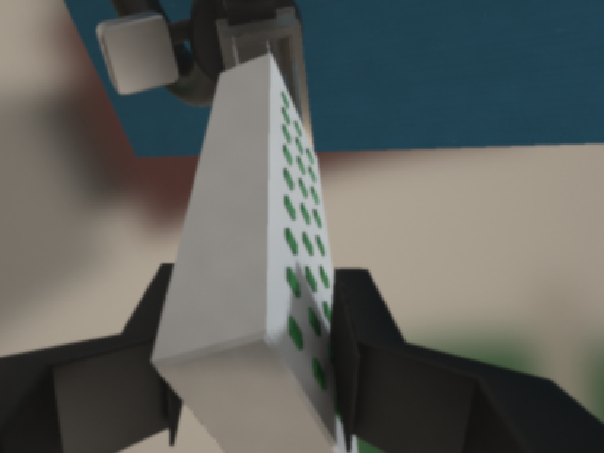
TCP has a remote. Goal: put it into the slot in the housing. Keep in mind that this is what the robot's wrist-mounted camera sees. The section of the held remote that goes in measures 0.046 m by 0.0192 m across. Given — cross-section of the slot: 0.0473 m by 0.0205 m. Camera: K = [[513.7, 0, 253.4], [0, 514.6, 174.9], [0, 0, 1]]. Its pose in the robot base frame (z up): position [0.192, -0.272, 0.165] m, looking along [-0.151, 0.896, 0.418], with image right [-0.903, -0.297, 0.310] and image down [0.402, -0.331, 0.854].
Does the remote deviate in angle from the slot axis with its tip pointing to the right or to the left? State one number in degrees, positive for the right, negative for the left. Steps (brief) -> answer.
Tip at (270, 117)
50 mm back along its center line: (270, 193)
If it were straight, that would be at (290, 182)
The difference has a component of 22.8 px to the left
At about 3.5 px/mm, that's 22.8 / 3.5 = 6.5 mm
Its rear end leans asin(6.5 / 50) = 7° that way, so its tip points to the right
Answer: 7
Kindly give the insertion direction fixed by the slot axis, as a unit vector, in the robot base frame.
[-0.25, 0.97, -0.06]
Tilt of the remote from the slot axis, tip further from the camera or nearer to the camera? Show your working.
If it were straight, the remote would be seen about 23° from end-on
It's seen about 26° from end-on
Its rear end leans 26 - 23 = 3° further from the camera, so its tip points nearer to the camera
Answer: Nearer
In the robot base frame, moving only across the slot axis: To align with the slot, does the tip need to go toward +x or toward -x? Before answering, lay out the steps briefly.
Move to the right ≈ 2.0 mm, along [-0.97, -0.25, 0.01]
Move further from the camera ≈ 2.1 mm, along [0.00, 0.06, 1.00]
x: 2.0 × -0.97 + 2.1 × 0.0 = -1.9 mm
Answer: -x
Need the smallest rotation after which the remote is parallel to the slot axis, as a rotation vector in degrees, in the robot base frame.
[2, 0, -7]
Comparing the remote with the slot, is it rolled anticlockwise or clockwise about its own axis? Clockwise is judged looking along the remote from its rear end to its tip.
Anticlockwise
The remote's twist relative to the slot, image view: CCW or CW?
CCW
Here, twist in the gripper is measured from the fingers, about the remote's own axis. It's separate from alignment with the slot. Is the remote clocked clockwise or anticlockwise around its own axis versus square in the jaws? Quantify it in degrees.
Anticlockwise, 24°
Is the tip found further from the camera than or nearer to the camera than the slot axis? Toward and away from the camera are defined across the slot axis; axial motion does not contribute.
Nearer
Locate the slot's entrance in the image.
(271, 100)
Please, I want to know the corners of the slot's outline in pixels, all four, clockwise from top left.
(236, 48), (288, 38), (302, 148), (255, 156)
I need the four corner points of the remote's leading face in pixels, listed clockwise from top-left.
(223, 73), (269, 54), (314, 157), (272, 172)
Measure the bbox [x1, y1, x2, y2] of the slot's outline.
[236, 38, 302, 156]
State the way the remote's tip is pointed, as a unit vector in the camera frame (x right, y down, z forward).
[0.03, -0.53, 0.85]
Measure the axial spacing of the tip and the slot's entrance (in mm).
21.1 mm
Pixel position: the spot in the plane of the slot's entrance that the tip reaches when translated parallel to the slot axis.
(265, 97)
